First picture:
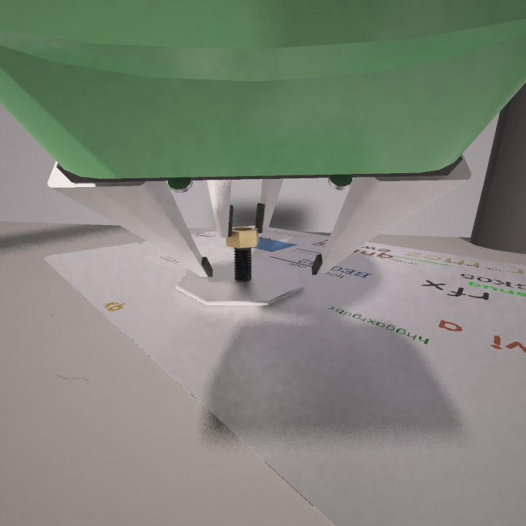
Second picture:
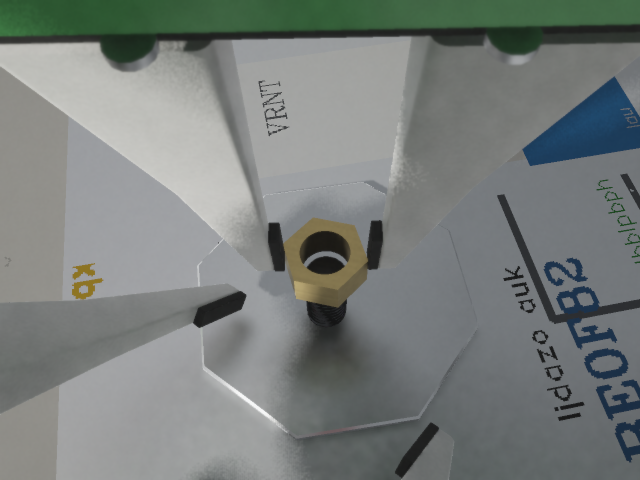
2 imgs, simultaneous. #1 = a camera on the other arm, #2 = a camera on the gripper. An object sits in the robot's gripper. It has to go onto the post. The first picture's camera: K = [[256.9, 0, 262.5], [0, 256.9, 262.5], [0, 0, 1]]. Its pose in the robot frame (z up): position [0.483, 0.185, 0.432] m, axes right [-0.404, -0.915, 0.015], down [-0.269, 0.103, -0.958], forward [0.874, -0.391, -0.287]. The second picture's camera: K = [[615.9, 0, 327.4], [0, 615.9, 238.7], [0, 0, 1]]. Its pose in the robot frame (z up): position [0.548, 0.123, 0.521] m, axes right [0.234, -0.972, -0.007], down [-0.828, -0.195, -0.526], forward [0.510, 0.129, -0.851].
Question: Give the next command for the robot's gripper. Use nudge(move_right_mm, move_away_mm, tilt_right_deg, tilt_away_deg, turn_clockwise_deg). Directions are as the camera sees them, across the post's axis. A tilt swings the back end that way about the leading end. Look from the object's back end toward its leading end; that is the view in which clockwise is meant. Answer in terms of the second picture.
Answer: nudge(0.0, 0.2, 1, 0, 0)
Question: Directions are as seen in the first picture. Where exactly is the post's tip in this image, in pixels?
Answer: (242, 246)
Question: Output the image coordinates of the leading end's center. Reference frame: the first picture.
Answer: (242, 244)
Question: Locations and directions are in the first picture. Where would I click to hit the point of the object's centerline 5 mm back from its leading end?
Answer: (242, 235)
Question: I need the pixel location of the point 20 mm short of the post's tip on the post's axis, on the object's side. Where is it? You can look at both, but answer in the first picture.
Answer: (242, 209)
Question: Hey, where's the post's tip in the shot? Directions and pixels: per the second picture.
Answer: (326, 274)
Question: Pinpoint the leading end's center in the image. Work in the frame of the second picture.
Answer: (325, 271)
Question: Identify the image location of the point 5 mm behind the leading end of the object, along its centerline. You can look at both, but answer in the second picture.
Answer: (325, 260)
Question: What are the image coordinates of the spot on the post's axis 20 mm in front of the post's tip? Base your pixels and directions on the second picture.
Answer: (324, 225)
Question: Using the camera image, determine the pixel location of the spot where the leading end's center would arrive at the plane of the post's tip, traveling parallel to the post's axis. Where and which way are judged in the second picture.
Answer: (325, 274)
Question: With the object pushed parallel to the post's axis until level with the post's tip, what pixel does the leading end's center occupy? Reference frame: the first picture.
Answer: (242, 247)
